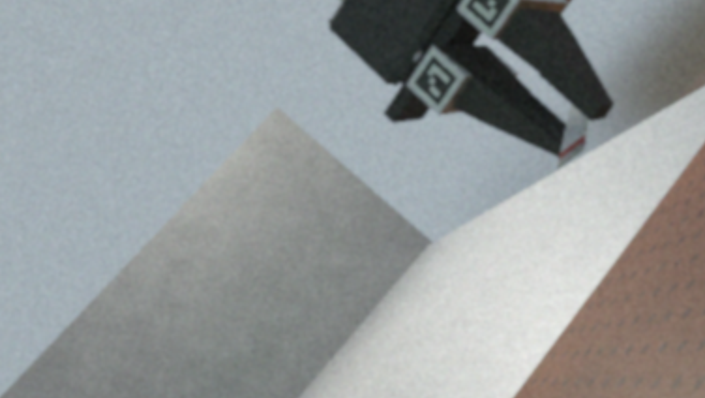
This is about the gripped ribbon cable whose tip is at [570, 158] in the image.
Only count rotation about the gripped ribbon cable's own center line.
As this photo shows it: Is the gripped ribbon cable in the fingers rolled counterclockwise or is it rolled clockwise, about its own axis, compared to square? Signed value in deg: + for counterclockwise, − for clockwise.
-14
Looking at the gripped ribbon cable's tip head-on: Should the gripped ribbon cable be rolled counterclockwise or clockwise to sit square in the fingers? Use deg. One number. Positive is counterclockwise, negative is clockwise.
14
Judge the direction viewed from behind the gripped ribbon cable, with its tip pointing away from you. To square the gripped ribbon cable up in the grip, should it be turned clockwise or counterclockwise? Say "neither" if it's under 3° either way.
Clockwise
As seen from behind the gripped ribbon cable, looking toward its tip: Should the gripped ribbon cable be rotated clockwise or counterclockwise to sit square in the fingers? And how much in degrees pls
Clockwise, 14°
